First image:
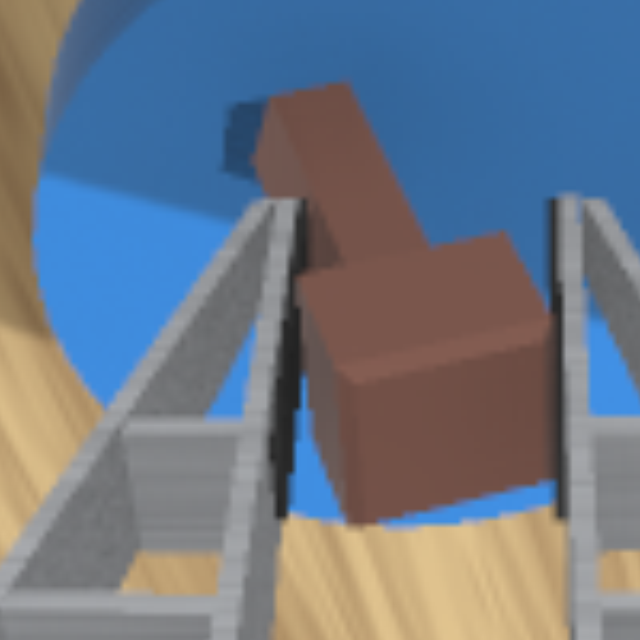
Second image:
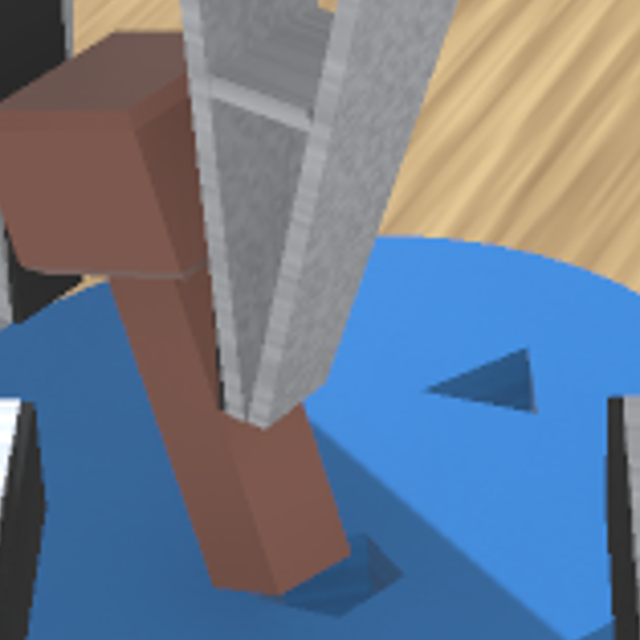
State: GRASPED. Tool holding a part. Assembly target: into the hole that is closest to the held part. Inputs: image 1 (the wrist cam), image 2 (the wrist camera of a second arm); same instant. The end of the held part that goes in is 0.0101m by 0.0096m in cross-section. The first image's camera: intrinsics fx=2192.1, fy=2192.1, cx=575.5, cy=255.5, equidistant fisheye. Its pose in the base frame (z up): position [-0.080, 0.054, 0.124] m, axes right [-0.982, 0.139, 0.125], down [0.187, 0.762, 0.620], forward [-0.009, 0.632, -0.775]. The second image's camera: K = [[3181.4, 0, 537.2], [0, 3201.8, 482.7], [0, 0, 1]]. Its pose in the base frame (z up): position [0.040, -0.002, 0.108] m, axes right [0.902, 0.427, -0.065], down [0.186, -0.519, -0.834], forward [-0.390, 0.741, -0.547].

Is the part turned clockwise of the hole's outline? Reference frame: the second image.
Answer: Yes.
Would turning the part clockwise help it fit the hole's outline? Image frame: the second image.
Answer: No.
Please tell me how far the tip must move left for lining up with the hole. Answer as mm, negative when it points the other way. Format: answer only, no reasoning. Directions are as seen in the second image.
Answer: -3
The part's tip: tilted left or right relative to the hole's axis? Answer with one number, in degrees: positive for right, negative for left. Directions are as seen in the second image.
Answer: +10
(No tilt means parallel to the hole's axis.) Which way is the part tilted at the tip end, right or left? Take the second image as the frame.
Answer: Right
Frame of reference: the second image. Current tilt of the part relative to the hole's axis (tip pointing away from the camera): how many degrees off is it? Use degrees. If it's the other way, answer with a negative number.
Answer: -8
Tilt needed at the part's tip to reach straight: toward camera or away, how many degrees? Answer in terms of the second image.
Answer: Away, 8°
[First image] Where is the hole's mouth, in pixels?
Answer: x=279, y=142
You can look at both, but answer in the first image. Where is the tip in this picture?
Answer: x=312, y=133
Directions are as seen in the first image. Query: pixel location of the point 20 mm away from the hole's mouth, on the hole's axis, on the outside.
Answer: x=284, y=301
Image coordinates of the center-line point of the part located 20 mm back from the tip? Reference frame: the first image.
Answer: x=381, y=282
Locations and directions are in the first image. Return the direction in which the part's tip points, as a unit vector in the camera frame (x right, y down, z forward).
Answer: [-0.34, -0.58, 0.74]
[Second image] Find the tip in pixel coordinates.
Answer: x=283, y=559
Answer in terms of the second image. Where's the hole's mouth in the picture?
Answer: x=328, y=573
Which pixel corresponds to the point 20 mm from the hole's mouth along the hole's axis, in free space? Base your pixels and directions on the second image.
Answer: x=298, y=328
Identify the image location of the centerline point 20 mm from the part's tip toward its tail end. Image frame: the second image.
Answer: x=199, y=305
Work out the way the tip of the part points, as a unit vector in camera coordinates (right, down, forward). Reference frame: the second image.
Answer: [0.25, 0.87, 0.43]
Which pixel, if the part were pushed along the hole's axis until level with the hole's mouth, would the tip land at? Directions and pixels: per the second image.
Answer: x=285, y=574
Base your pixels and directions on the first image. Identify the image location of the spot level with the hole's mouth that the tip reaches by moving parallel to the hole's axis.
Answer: x=311, y=124
